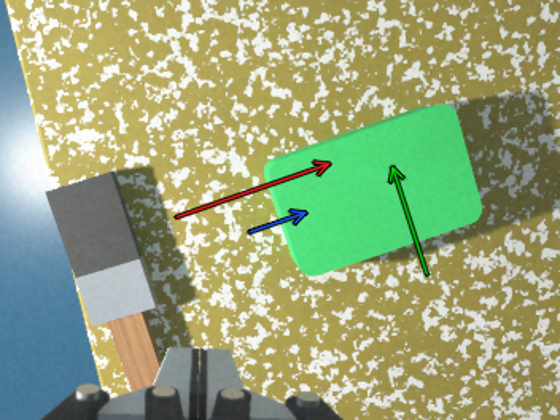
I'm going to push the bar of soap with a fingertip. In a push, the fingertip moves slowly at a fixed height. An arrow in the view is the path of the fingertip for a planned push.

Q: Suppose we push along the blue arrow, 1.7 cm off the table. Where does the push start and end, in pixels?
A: From (249, 232) to (304, 213)

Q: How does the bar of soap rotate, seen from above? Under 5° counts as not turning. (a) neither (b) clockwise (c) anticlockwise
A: a
